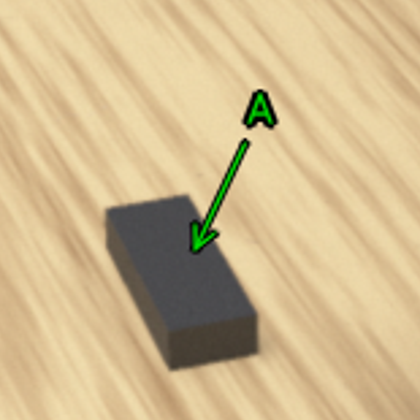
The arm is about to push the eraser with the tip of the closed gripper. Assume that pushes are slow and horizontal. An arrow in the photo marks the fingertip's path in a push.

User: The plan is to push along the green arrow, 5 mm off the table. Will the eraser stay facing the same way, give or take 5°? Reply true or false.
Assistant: false
